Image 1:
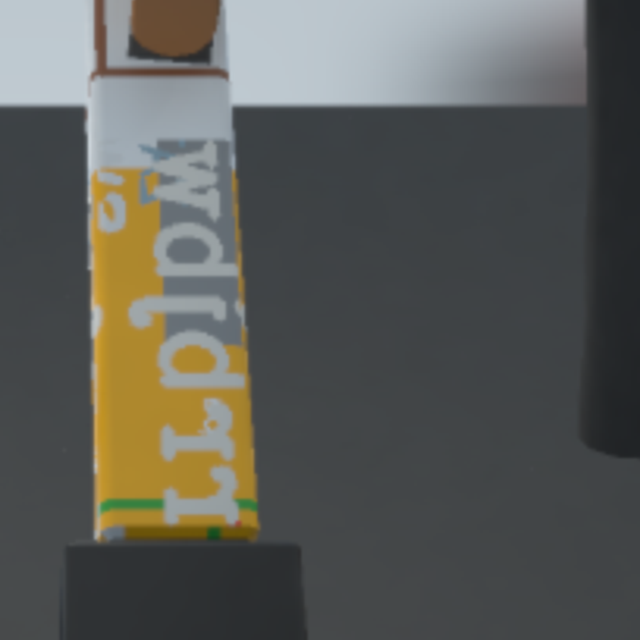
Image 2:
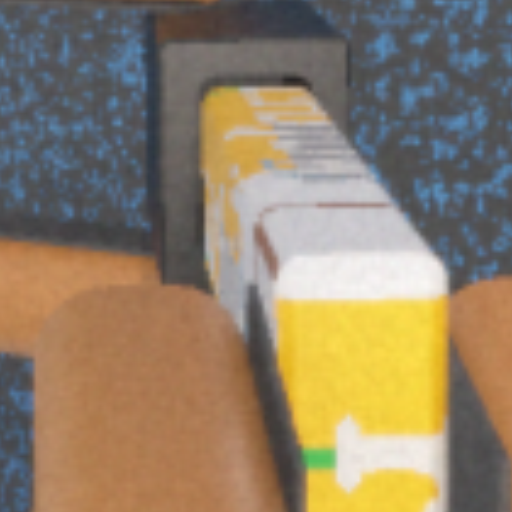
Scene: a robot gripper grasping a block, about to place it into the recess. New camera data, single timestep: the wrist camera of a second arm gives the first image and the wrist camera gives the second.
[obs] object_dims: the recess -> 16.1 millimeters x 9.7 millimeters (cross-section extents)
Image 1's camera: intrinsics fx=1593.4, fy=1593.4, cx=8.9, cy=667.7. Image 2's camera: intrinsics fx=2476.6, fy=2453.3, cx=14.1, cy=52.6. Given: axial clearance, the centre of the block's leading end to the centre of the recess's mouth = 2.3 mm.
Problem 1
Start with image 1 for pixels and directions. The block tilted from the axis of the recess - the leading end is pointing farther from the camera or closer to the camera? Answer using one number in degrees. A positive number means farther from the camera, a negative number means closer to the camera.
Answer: 0.0
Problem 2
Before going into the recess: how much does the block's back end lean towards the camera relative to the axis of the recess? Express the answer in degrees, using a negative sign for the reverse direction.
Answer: 0.0
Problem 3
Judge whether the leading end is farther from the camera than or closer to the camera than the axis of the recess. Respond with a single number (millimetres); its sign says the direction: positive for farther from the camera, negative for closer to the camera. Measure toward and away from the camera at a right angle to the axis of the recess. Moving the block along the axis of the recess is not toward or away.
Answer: 0.0
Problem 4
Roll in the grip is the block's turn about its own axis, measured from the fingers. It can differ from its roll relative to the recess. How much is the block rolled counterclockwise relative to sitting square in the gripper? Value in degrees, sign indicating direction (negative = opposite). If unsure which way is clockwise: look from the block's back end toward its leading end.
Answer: 0.0
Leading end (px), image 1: (176, 554)
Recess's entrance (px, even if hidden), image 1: (174, 575)
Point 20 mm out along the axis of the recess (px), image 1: (167, 398)
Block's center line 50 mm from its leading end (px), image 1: (158, 143)
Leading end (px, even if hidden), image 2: (258, 178)
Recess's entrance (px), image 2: (255, 170)
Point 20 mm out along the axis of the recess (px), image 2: (276, 214)
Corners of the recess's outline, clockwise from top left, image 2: (195, 76), (313, 73), (315, 264), (198, 266)
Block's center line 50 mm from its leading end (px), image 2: (321, 311)
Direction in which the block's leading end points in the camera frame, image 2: [0.02, -0.12, 0.99]
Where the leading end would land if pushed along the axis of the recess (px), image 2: (256, 173)
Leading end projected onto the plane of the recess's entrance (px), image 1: (177, 575)
